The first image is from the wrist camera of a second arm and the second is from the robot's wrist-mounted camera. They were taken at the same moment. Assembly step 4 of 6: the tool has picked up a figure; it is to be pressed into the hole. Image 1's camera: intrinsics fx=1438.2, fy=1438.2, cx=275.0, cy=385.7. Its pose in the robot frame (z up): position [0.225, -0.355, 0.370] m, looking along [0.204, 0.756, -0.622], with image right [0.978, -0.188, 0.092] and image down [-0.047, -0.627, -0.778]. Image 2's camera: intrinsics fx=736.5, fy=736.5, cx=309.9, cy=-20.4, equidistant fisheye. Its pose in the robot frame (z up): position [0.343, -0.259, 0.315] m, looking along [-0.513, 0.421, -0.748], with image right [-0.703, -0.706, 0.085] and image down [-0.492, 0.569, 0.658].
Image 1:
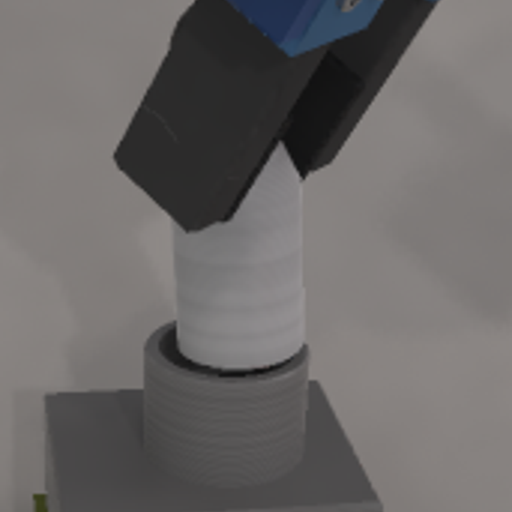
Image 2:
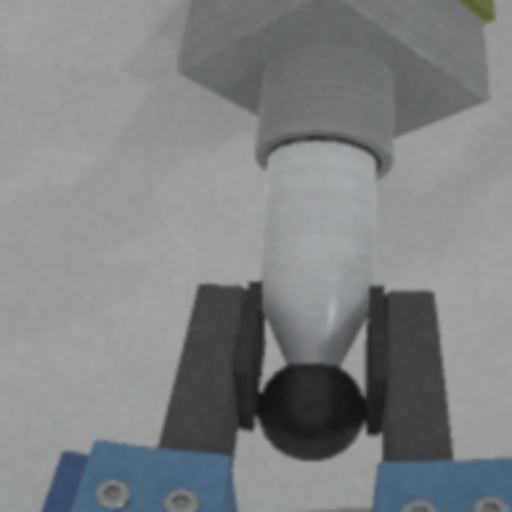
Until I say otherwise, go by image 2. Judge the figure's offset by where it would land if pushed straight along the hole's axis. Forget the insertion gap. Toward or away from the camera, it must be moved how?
Away from the camera
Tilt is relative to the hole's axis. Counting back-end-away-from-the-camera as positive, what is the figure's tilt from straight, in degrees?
4 degrees
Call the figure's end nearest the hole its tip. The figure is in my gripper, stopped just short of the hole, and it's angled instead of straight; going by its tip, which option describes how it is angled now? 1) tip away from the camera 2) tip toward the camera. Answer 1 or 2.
2
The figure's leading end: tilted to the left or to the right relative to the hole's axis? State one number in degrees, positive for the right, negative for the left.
-1
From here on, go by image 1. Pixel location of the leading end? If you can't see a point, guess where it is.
[241, 344]
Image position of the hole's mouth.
[227, 346]
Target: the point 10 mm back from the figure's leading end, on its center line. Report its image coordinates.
[238, 281]
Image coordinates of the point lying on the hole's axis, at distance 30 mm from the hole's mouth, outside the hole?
[235, 150]
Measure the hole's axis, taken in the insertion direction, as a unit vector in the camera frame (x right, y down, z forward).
[-0.05, 0.89, 0.45]
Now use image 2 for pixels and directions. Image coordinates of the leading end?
[321, 161]
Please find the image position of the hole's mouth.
[323, 162]
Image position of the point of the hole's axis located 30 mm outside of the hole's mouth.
[312, 329]
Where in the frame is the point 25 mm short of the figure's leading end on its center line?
[316, 303]
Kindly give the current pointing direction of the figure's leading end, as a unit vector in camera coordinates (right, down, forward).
[0.04, -0.81, 0.59]
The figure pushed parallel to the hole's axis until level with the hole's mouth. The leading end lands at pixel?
[322, 157]
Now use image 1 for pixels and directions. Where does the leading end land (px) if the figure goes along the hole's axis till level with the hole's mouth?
[240, 349]
